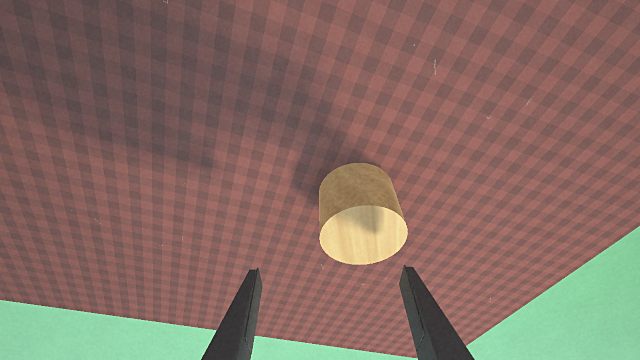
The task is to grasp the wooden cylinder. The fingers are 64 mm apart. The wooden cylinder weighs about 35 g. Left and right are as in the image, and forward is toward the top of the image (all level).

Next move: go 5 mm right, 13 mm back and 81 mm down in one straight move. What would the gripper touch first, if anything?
The wooden cylinder
